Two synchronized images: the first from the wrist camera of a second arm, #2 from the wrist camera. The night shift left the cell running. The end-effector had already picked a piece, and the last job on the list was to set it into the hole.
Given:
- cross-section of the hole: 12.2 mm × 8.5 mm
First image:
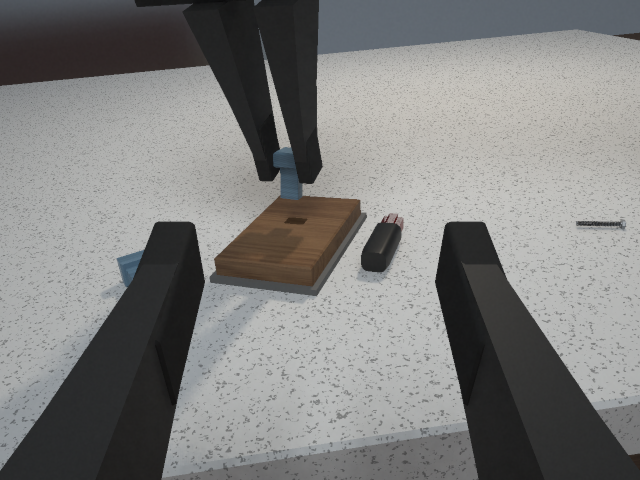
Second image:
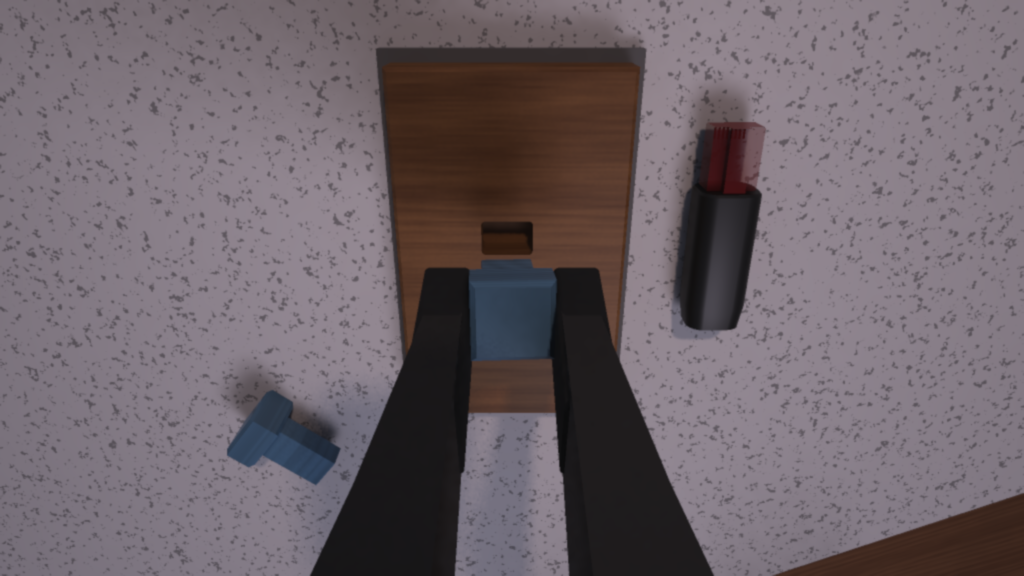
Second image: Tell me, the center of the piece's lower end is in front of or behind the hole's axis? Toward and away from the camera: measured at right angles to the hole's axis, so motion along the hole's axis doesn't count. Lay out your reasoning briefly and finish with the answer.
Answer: The second image: tip at (506, 275), hole at (507, 238)
The first image: tip at (291, 197), hole at (295, 220)
Let g be the gap along the axis, d the offset away from the second image's camera, and s the offset to the right in the second image
s ≈ 0.0 mm
In the second image it looks 7.8 mm out along the axis: 0.35 g + 0.94 d = 7.8
In the first image it looks 13.6 mm out along the axis: 0.91 g - 0.37 d - 0.18 s = 13.6
Solving: g = 15.9 mm, d = 2.4 mm
Final answer: Behind

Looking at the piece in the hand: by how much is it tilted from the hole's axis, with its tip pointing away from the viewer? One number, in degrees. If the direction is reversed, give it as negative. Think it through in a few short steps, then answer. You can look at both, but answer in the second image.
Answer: Tip at (506, 275)
20 mm back along its center line: (511, 308)
If it were straight, that would be at (505, 318)
The difference has a component of 9.8 px toward the viewer
At about 4.82 px/mm, that's 9.8 / 4.82 = 2.0 mm
Its tail end leans asin(2.0 / 20) = 6° that way, so its tip points away from the viewer
Final answer: +6

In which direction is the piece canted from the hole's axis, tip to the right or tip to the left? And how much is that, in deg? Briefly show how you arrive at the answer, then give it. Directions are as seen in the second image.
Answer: Tip at (506, 275)
20 mm back along its center line: (511, 308)
If it were straight, that would be at (505, 318)
The difference has a component of 5.5 px to the right
At about 5.42 px/mm, that's 5.5 / 5.42 = 1.0 mm
Its tail end leans asin(1.0 / 20) = 3° that way, so its tip points to the left
Final answer: Left, 3°
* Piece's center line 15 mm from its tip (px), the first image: (291, 171)
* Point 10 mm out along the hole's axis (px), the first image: (294, 205)
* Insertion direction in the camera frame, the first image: [0.08, 0.89, 0.45]
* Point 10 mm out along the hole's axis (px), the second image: (506, 254)
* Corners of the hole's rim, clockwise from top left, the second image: (480, 221), (533, 221), (532, 255), (481, 255)
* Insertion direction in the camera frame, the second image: [0.00, -0.42, 0.91]
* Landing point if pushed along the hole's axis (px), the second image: (506, 248)
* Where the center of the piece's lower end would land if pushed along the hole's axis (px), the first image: (294, 222)
